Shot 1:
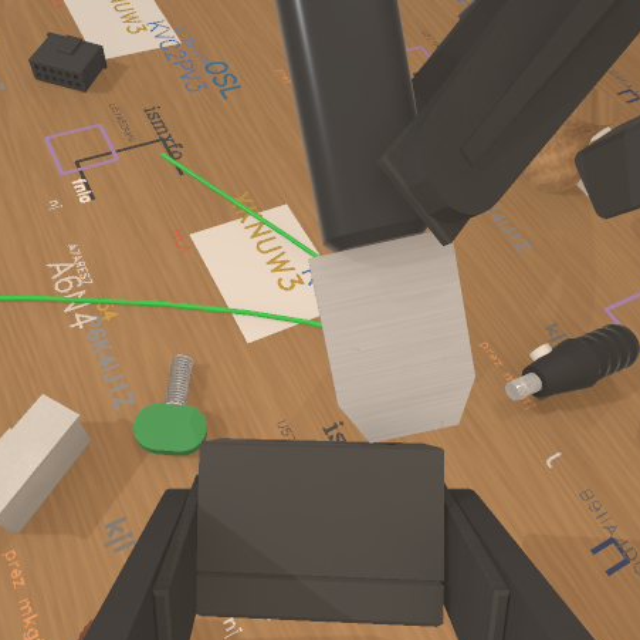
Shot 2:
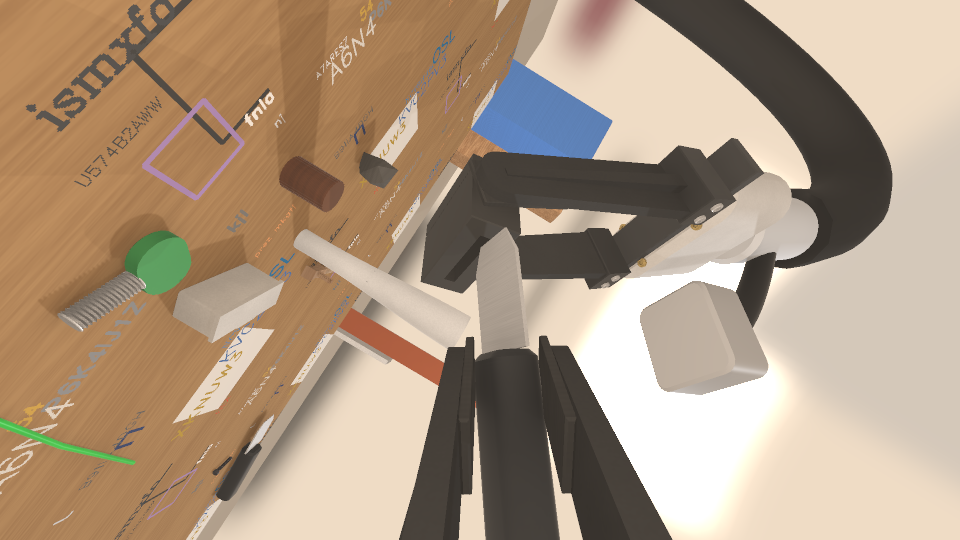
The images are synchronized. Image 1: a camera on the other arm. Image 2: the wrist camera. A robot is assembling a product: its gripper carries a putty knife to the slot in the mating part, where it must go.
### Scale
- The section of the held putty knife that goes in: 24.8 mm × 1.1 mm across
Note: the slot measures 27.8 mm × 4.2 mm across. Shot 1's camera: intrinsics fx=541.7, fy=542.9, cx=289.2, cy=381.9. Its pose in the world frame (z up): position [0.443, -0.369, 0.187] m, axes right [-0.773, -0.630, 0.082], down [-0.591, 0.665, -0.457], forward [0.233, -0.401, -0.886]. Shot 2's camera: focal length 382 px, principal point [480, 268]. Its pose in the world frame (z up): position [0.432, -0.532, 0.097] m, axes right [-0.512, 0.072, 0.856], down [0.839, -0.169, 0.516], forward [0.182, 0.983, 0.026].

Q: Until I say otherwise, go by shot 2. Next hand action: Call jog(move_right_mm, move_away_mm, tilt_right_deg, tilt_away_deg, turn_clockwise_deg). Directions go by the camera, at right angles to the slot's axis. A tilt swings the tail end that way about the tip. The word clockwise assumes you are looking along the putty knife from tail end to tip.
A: jog(-8.4, 14.5, -5, -17, 3)
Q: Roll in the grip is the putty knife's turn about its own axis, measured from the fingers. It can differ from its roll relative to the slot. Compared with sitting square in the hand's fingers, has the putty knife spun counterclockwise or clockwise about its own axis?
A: clockwise
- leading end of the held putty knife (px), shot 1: [413, 433]
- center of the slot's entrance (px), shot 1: [320, 442]
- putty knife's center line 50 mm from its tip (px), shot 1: [361, 147]
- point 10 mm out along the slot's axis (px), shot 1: [321, 387]
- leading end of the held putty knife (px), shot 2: [492, 238]
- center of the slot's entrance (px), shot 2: [466, 260]
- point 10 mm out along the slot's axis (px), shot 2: [465, 285]
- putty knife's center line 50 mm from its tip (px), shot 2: [509, 413]
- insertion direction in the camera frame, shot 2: [0.01, -0.82, 0.57]
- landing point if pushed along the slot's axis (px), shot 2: [492, 233]
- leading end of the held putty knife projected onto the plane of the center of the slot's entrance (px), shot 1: [413, 445]
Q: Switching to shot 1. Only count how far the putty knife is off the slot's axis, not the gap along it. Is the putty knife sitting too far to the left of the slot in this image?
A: No
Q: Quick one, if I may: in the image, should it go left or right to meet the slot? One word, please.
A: left
